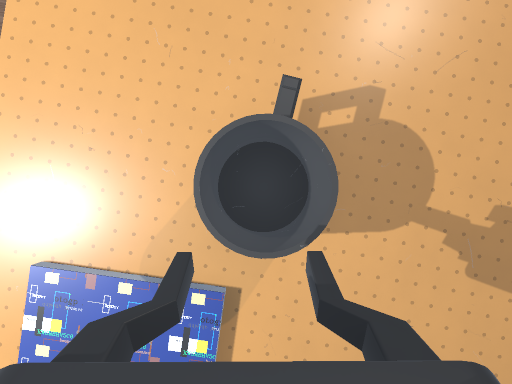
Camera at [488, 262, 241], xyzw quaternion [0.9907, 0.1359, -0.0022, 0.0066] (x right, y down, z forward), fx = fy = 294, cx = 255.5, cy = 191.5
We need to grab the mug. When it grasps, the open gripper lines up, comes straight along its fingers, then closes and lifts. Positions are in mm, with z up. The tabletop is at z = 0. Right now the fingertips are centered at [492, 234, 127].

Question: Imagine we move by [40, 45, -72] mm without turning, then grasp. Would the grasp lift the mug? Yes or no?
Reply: Yes

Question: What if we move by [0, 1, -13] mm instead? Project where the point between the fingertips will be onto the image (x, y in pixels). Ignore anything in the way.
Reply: [251, 251]

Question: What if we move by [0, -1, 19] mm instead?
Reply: [247, 278]

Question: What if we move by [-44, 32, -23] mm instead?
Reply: [179, 157]

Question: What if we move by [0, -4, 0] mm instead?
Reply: [246, 272]
